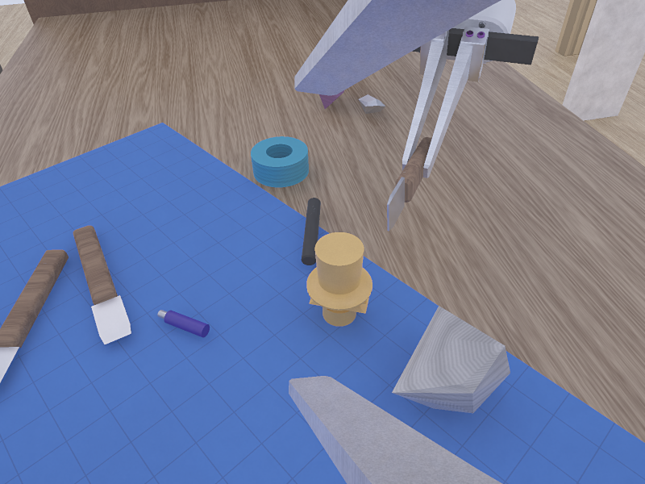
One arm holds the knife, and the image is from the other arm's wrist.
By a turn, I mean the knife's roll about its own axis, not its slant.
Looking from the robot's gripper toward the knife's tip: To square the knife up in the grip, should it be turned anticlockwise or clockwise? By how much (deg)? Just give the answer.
anticlockwise, 7°
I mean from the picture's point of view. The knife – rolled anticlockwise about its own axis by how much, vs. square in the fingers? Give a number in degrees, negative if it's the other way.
7
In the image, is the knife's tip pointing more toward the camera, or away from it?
toward
